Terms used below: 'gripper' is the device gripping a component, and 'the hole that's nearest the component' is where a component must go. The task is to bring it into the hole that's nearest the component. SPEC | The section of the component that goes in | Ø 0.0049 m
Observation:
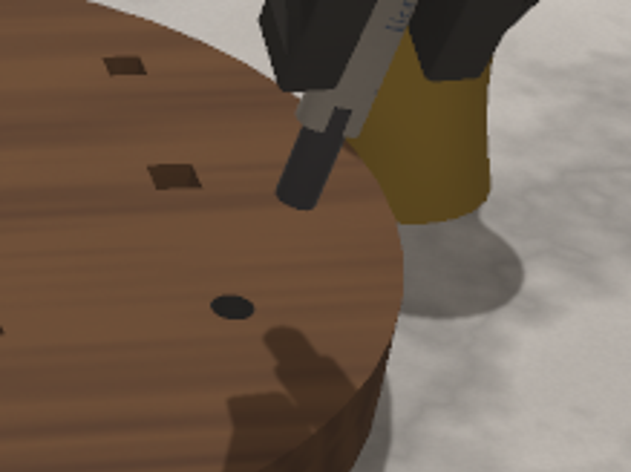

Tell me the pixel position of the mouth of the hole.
(232, 307)
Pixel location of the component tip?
(294, 199)
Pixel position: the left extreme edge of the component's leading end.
(274, 191)
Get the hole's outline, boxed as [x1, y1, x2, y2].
[210, 294, 254, 320]
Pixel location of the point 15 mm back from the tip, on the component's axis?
(348, 74)
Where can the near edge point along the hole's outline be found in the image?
(230, 319)
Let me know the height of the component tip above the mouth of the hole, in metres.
0.0125
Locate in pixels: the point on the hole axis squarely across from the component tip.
(248, 210)
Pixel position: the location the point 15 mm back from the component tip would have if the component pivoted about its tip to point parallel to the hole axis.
(317, 71)
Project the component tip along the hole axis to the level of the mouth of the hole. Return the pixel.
(277, 295)
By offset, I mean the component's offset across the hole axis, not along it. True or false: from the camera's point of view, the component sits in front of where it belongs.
False
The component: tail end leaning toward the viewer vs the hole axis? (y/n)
No
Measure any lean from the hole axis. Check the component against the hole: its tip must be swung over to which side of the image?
Right
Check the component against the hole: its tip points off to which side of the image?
Left
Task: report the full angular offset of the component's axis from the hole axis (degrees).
13
